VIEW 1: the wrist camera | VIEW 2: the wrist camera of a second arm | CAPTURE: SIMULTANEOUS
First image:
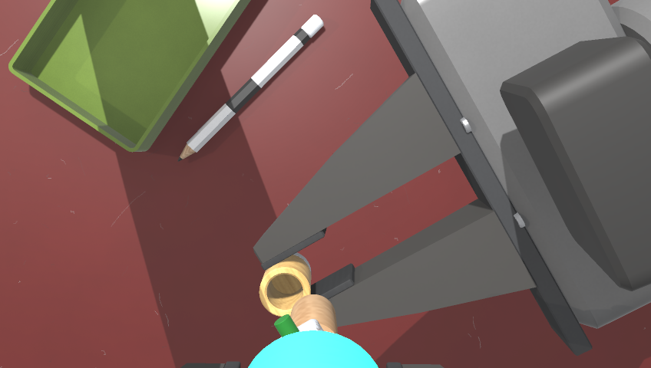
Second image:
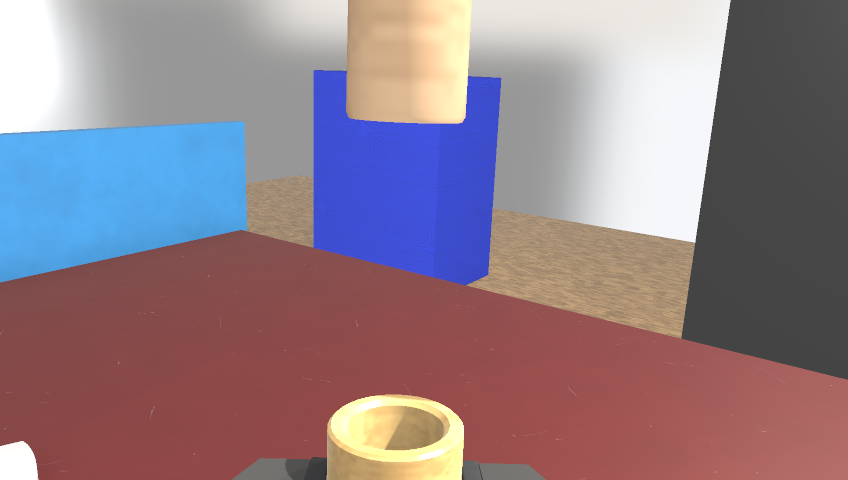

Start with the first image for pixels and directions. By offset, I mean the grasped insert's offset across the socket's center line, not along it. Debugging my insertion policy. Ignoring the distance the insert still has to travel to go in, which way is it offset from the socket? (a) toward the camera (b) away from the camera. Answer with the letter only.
a
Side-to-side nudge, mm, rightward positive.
-8.5 mm
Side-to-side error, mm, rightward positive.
8.5 mm
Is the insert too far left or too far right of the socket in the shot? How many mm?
Right, 8.5 mm
